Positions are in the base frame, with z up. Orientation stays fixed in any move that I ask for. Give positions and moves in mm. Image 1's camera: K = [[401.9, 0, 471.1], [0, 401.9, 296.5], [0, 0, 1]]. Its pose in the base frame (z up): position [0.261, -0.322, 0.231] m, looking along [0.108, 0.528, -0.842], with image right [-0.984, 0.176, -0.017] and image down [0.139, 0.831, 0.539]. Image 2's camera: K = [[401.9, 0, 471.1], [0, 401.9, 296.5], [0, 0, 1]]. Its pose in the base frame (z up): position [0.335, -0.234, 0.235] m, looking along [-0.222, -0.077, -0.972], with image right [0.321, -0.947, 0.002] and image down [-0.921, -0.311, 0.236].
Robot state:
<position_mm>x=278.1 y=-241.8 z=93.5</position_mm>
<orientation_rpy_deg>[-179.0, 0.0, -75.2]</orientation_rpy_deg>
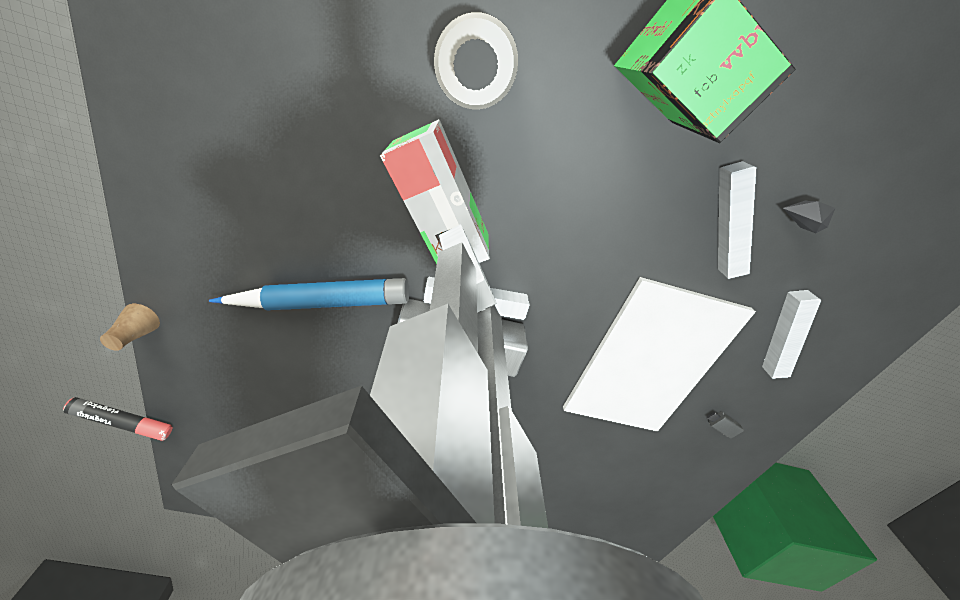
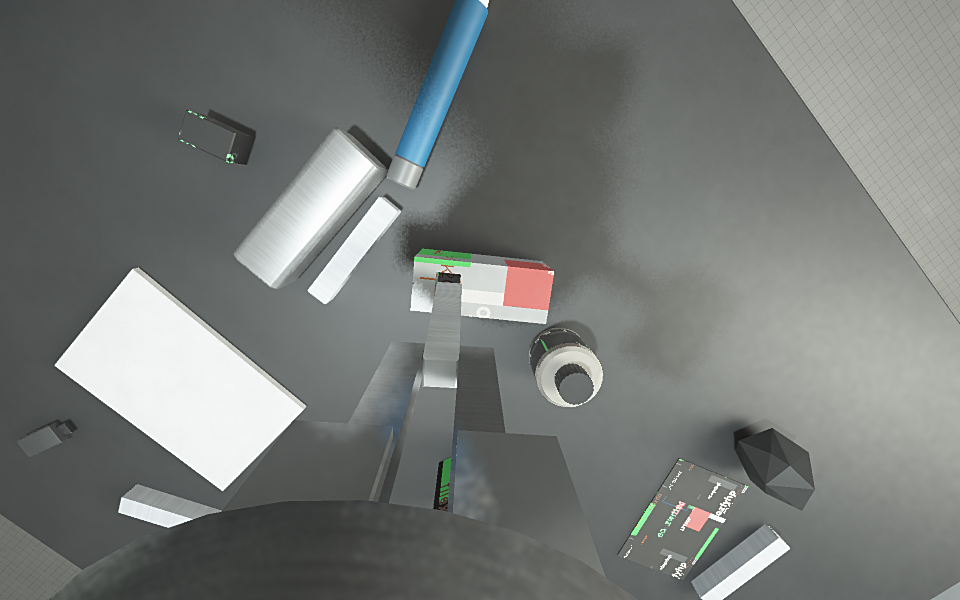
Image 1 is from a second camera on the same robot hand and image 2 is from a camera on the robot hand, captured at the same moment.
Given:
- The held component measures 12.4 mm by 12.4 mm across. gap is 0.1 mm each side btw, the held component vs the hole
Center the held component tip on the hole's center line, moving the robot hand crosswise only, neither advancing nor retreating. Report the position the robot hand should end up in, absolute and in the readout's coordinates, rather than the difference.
x=281.1 y=-239.7 z=93.5

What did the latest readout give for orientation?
[-179.0, 0.0, -75.2]

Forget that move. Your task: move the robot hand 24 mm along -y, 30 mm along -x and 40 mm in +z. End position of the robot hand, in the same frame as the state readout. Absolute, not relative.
x=248.1 y=-265.8 z=133.5
